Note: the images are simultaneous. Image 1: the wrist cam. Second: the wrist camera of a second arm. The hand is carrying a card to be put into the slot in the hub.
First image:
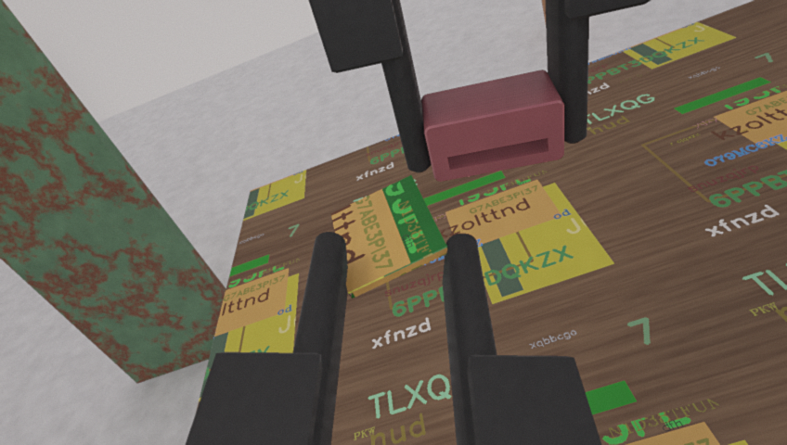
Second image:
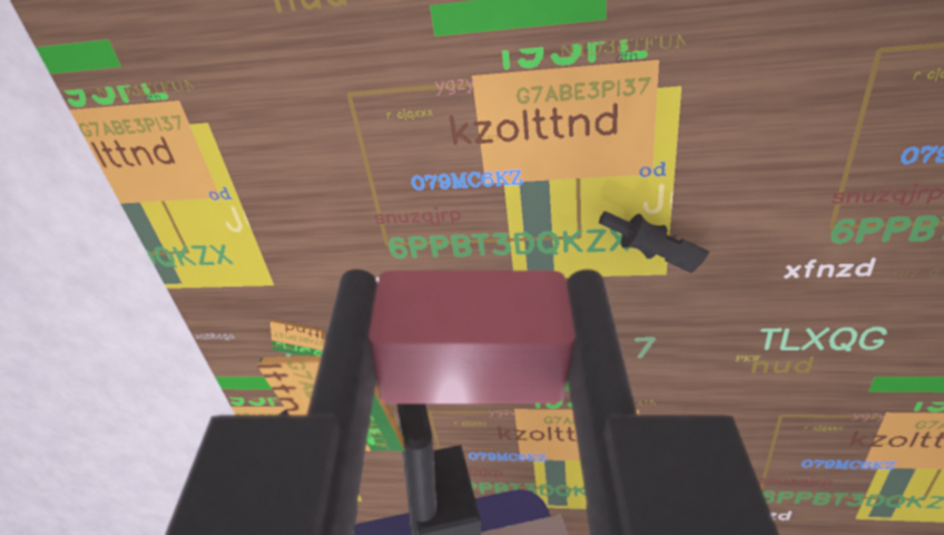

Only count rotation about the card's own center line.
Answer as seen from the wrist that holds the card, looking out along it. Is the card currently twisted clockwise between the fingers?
No
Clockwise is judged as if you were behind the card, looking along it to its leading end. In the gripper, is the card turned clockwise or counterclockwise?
Counterclockwise
